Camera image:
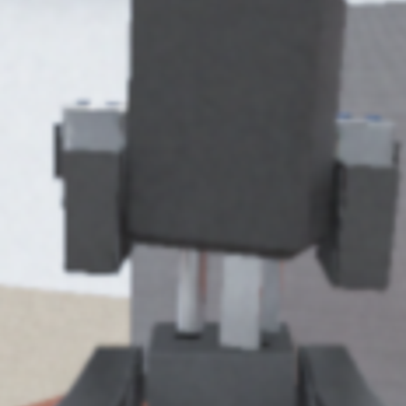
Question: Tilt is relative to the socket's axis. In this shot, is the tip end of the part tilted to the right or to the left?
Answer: It's tilted to the left.
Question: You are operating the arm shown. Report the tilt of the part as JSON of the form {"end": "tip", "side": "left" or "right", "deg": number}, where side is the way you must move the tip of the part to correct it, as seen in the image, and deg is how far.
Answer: {"end": "tip", "side": "right", "deg": 3}
